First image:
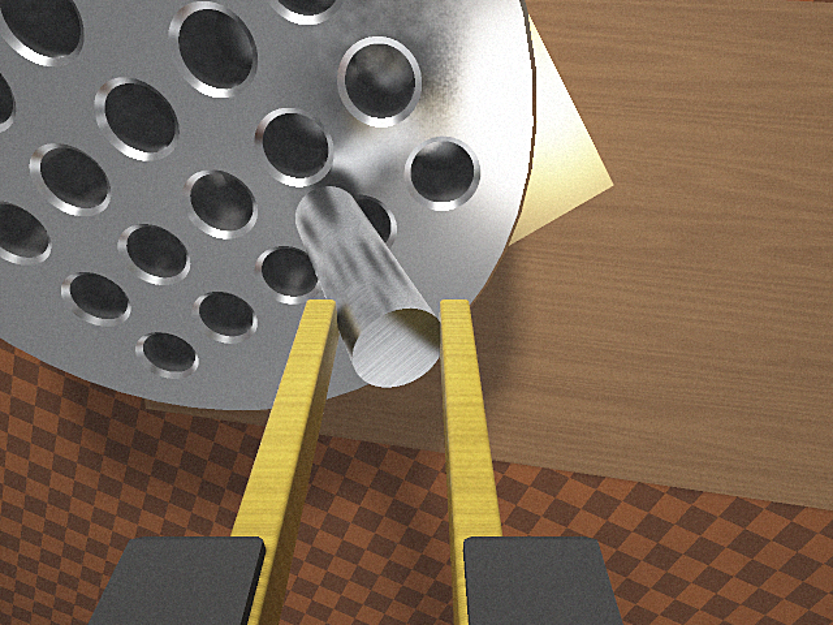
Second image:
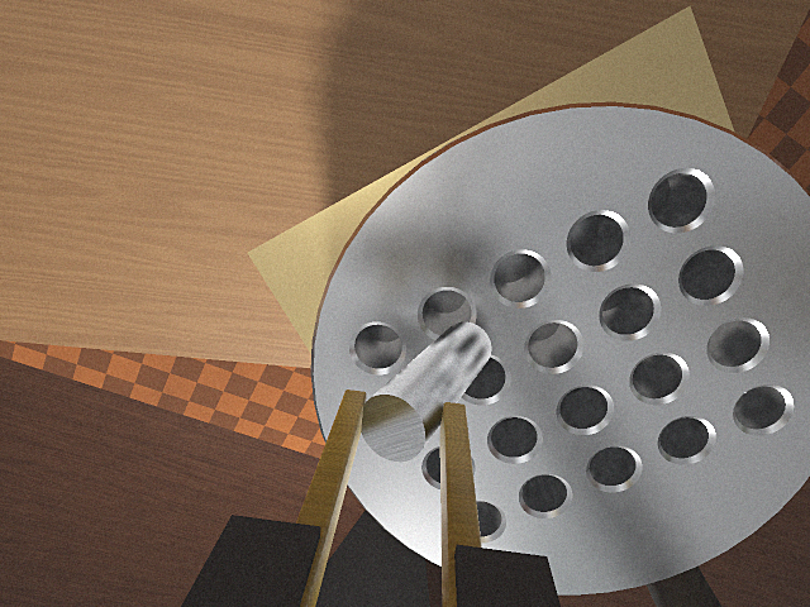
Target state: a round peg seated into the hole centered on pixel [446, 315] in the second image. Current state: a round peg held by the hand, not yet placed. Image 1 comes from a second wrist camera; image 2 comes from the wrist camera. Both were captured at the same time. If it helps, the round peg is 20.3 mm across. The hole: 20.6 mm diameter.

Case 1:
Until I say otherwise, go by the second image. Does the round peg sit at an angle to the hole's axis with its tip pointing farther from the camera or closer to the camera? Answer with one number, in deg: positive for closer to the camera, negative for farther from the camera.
-5
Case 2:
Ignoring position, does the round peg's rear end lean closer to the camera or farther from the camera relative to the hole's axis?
Closer
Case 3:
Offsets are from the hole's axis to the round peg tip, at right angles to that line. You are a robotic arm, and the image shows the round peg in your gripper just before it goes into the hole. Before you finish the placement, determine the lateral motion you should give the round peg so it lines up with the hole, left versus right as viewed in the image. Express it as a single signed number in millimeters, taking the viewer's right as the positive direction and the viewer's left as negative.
-7 mm
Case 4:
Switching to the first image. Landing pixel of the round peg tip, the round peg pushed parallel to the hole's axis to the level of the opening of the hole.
(332, 204)
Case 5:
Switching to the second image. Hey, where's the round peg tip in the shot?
(466, 346)
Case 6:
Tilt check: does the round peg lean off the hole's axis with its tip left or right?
Right
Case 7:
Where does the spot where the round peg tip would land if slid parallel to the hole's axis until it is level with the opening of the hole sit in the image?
(465, 337)
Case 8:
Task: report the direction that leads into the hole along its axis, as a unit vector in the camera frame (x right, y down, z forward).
[0.05, -0.28, 0.96]
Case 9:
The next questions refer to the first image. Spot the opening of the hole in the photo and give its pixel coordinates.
(360, 228)
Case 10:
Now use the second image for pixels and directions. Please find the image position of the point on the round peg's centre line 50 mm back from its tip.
(419, 397)
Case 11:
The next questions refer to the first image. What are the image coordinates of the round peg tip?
(327, 217)
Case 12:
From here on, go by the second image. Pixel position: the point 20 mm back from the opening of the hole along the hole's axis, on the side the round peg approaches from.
(448, 332)
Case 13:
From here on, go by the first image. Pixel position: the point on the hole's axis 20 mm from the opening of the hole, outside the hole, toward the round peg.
(354, 257)
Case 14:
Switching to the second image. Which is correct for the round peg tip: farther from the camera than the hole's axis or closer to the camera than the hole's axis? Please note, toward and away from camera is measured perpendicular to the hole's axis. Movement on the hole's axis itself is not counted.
Farther
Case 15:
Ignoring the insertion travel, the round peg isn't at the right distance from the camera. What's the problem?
It's too far from the camera.
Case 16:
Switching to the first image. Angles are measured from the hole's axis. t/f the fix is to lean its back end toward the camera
false
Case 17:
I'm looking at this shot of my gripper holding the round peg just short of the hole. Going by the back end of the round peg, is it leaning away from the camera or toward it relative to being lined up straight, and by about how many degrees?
Toward the camera, 7°
